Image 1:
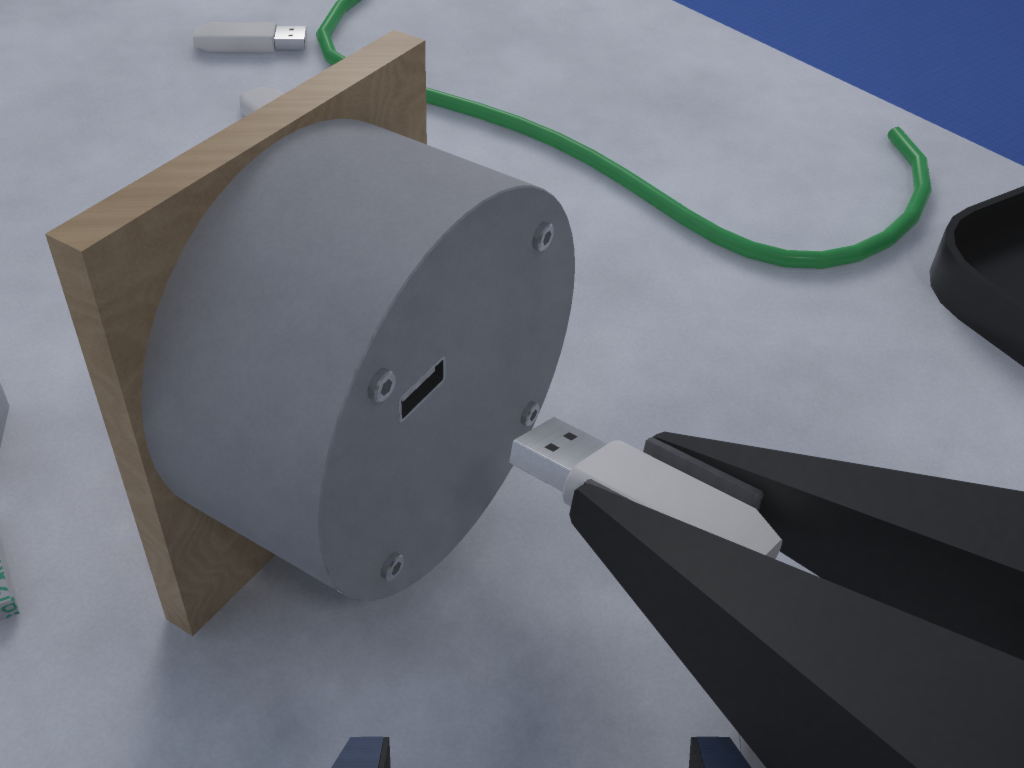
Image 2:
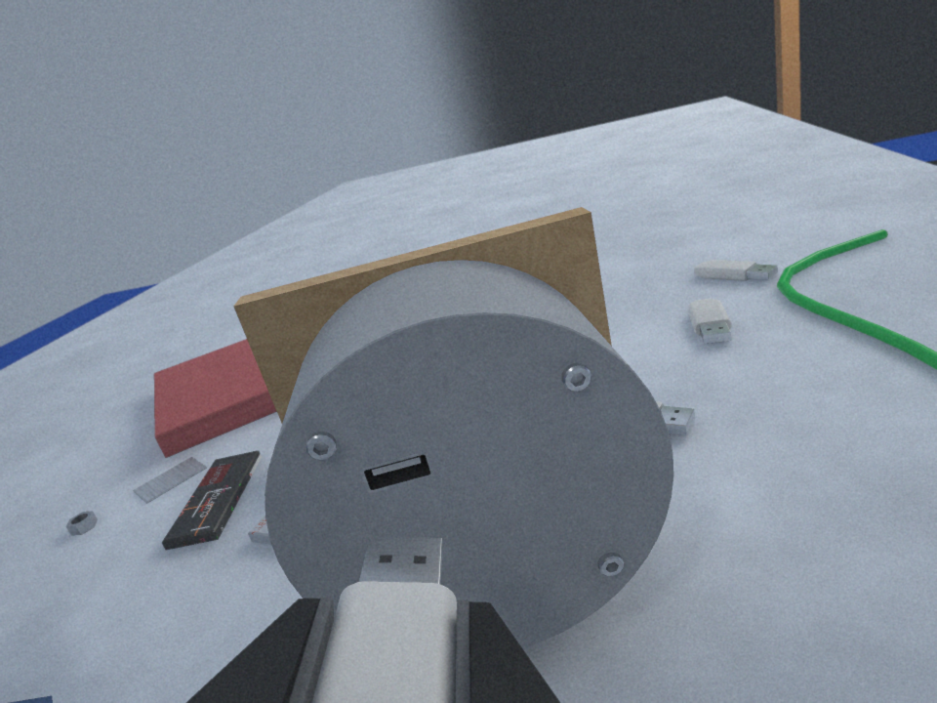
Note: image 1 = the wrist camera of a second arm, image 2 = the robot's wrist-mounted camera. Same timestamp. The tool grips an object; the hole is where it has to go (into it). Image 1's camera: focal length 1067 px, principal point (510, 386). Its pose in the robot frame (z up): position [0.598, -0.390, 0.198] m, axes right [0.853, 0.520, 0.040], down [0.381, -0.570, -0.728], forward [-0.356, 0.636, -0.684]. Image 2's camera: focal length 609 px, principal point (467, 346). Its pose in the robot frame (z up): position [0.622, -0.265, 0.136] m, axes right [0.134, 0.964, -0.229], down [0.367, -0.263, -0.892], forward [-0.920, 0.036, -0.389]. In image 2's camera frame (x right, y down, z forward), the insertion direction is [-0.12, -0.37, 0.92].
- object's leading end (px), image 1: (531, 438)
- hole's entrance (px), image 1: (422, 388)
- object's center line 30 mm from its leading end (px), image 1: (687, 520)
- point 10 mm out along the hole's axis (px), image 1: (470, 411)
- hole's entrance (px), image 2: (397, 472)
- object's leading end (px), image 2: (406, 547)
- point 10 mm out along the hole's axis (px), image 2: (398, 503)
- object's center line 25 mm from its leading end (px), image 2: (388, 676)
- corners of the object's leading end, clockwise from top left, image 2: (369, 535), (442, 537), (442, 559), (369, 558)
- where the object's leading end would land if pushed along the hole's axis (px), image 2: (403, 473)
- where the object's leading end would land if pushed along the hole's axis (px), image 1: (426, 388)

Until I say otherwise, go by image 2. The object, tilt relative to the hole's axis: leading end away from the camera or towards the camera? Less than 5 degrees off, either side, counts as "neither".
neither

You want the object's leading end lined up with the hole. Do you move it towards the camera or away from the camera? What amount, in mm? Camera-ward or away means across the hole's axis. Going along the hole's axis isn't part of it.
0 mm

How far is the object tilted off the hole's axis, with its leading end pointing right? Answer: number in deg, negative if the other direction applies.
6

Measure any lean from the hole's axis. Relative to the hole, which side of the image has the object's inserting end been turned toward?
Right

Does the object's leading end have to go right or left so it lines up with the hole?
left

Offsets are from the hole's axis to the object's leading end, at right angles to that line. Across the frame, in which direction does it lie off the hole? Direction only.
right

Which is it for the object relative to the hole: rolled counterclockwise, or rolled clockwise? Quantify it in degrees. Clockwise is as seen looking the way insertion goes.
clockwise, 15 degrees

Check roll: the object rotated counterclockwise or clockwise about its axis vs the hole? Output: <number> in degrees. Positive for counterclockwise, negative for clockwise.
-15
